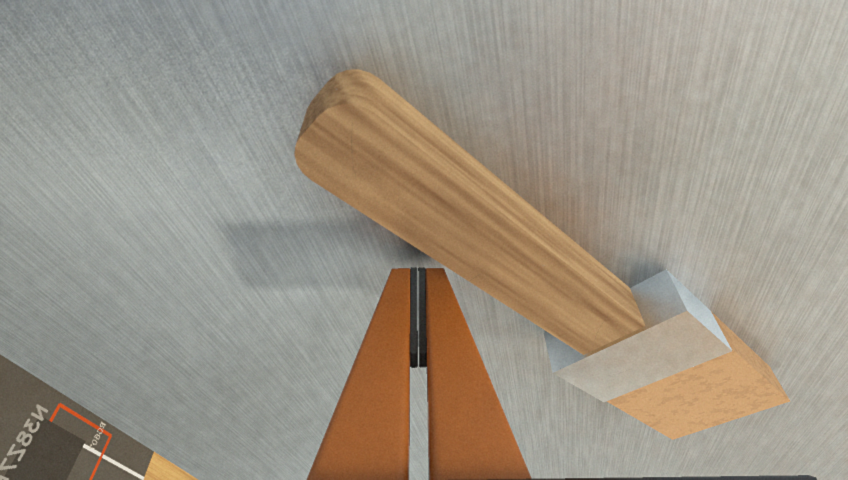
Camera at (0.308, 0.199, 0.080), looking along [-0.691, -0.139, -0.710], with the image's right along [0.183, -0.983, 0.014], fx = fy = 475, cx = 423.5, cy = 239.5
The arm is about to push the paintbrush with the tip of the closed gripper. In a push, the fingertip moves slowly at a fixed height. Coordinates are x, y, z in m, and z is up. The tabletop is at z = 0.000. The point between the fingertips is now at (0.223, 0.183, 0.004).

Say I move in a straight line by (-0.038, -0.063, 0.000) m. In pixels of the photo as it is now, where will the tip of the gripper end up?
(593, 376)

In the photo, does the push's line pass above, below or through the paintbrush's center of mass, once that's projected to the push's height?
Below it

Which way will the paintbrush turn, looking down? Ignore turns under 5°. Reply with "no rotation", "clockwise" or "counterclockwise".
counterclockwise
